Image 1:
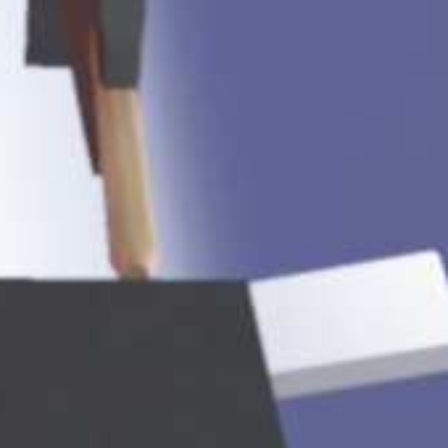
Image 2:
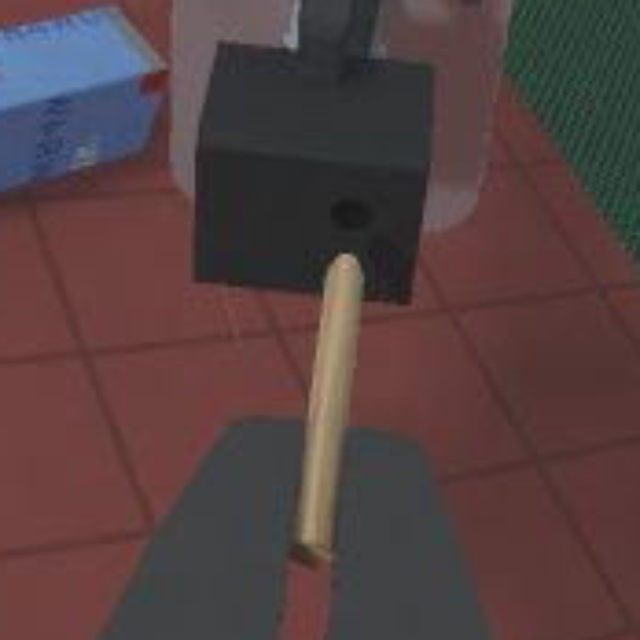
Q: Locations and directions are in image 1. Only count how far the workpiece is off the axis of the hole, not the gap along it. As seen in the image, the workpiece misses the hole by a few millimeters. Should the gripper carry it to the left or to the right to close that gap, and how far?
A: To the left, 2 mm
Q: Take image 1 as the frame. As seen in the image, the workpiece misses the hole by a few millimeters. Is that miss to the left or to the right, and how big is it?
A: To the right, 2 mm
